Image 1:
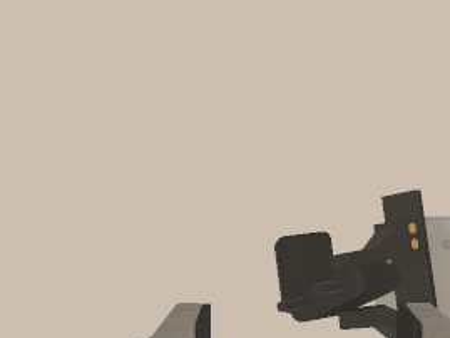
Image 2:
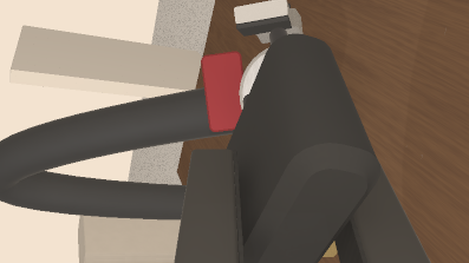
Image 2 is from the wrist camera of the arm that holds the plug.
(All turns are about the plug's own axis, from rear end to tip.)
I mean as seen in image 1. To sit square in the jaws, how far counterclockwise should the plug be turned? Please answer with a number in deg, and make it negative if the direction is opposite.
-16
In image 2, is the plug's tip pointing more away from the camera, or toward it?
away
